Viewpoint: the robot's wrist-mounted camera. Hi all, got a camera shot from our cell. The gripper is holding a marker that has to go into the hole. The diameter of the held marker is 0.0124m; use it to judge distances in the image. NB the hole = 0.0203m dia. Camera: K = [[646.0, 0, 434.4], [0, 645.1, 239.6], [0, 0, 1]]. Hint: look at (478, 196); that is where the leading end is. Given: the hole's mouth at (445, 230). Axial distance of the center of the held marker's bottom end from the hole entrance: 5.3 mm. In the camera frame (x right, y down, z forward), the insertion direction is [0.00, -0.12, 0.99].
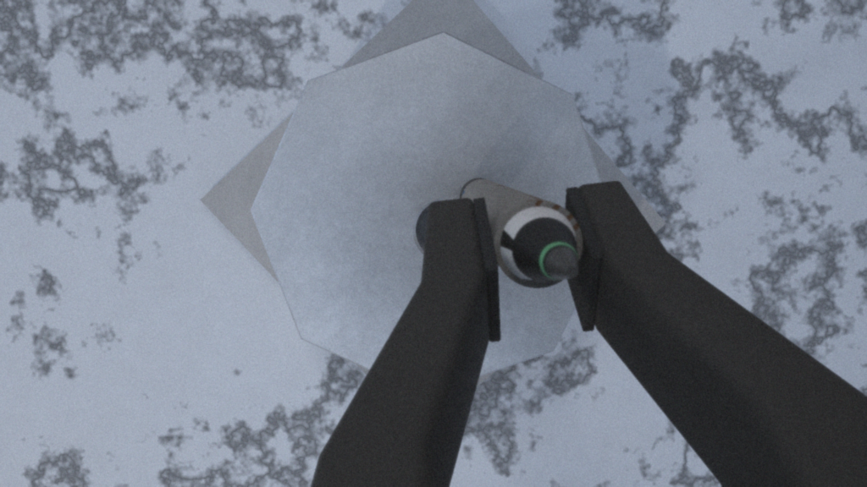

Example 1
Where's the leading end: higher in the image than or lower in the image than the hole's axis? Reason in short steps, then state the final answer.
Leading end at (478, 196), hole at (445, 230)
Gap along the axis ≈ 5.3 mm
Pushed straight in, it lands at (477, 196)
Its miss has a component of 34.6 px toward the top of the picture
Scale that way ≈ 2.99 px/mm
Offset = 34.6 / 2.99 = 11.6 mm
Answer: Higher

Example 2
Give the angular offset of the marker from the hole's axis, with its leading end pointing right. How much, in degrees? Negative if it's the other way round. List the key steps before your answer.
Leading end at (478, 196)
50 mm back along its center line: (492, 208)
If it were straight, that would be at (492, 208)
The difference has a component of 0.0 px left
At about 4.04 px/mm, that's 0.0 / 4.04 = 0.0 mm
Its back end leans asin(0.0 / 50) = 0° that way
Answer: 0

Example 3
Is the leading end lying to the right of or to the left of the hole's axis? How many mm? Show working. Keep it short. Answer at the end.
Leading end at (478, 196), hole at (445, 230)
Gap along the axis ≈ 5.3 mm
Pushed straight in, it lands at (477, 196)
Its miss has a component of 31.5 px right
Scale that way ≈ 3.0 px/mm
Offset = 31.5 / 3.0 = 10.5 mm
Answer: Right, 10.5 mm

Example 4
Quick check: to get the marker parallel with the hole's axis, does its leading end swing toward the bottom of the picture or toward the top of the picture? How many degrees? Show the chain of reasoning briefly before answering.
Leading end at (478, 196)
50 mm back along its center line: (492, 208)
If it were straight, that would be at (492, 208)
The difference has a component of 0.0 px toward the top of the picture
At about 4.03 px/mm, that's 0.0 / 4.03 = 0.0 mm
Its back end leans asin(0.0 / 50) = 0° that way
Answer: 0°

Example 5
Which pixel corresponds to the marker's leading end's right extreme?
(494, 196)

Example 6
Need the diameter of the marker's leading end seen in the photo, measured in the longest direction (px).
32 px

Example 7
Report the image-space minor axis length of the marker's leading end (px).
31 px

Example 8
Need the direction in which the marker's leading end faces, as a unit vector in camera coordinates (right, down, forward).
[0.00, -0.12, 0.99]

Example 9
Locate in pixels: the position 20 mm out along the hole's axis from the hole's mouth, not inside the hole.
(447, 237)
